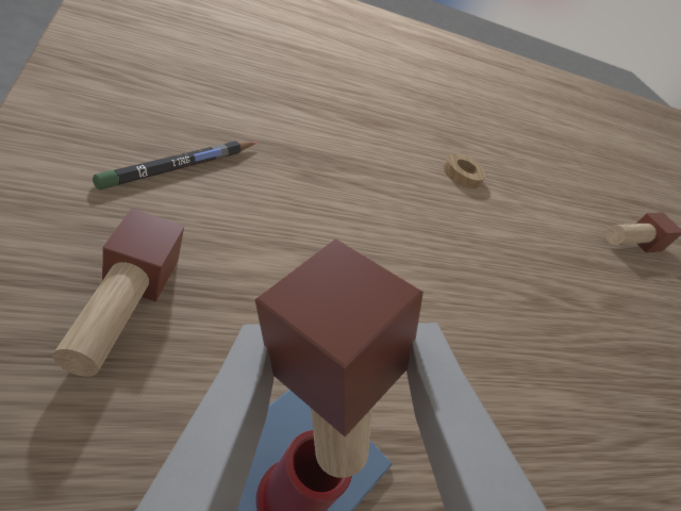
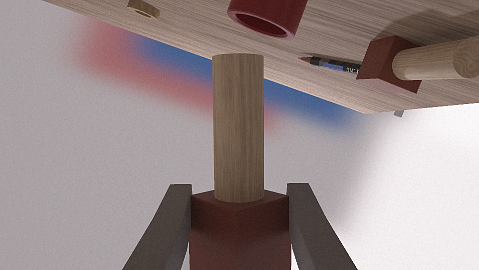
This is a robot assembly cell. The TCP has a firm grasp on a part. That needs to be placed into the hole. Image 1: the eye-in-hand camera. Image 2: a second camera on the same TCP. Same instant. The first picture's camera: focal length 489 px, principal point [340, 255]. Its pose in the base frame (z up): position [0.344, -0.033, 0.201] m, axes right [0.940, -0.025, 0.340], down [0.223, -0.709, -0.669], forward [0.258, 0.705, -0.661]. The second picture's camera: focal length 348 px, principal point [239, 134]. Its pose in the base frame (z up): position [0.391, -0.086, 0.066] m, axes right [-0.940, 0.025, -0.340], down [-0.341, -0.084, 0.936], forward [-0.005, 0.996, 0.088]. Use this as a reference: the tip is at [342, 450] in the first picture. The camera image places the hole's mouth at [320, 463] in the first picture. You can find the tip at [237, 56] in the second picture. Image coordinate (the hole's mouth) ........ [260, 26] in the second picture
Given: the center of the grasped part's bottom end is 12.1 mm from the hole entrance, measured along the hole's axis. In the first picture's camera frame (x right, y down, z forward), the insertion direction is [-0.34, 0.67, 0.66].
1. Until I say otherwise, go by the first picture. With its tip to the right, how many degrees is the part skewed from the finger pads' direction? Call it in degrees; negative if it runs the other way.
0

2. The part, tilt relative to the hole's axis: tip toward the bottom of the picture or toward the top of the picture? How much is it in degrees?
0°

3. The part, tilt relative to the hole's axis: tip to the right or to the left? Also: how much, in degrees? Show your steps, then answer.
Tip at [342, 450]
50 mm back along its center line: [340, 365]
If it were straight, that would be at [407, 372]
The difference has a component of 63.4 px to the left
At about 3.64 px/mm, that's 63.4 / 3.64 = 17.4 mm
Its back end leans asin(17.4 / 50) = 20° that way, so its tip points to the right
Answer: right, 20°
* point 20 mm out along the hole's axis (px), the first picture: [339, 438]
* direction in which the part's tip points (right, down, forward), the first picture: [0.01, 0.71, 0.70]
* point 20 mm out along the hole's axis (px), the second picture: [240, 82]
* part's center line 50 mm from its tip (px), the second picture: [239, 200]
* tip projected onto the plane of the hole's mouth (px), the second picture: [250, 22]
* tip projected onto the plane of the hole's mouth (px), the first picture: [330, 464]
